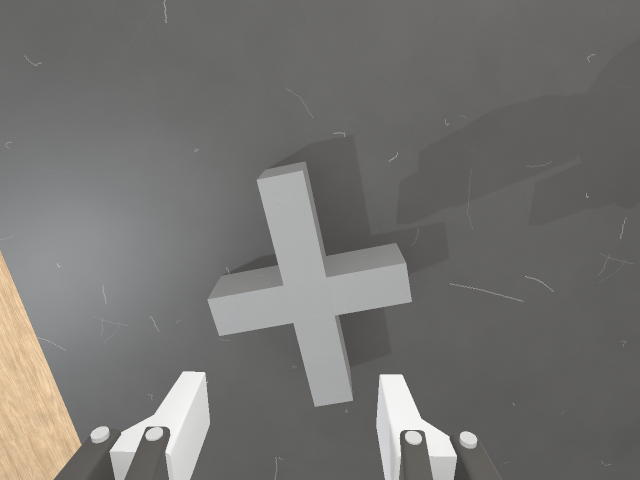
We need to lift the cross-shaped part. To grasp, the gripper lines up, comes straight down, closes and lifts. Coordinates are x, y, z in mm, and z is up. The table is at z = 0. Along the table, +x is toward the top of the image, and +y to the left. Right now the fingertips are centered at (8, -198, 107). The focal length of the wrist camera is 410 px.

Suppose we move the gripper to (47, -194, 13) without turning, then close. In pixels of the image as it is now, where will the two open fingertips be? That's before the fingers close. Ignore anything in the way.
(240, 221) and (352, 223)

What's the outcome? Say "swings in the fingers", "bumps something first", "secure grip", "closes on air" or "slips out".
secure grip
